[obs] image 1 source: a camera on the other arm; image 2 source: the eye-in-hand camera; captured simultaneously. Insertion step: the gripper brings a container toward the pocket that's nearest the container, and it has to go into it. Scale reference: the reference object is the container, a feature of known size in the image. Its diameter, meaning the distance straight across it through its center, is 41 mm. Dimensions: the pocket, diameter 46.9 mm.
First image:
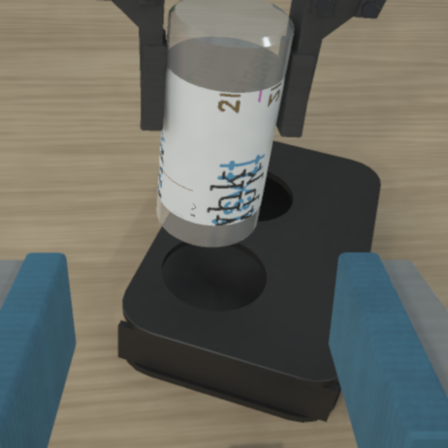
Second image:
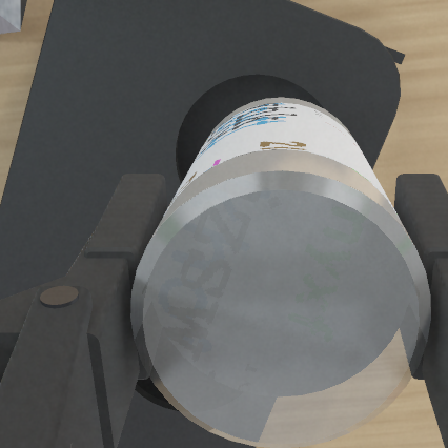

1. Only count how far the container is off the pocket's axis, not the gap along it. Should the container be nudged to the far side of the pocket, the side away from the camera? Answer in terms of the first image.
Yes

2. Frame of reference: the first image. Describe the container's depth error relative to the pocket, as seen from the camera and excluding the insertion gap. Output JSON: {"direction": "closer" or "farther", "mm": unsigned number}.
{"direction": "closer", "mm": 2}

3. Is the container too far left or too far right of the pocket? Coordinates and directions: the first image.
left

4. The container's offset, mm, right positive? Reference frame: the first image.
-6 mm

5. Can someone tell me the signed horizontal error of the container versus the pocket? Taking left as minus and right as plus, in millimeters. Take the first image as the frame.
-6 mm
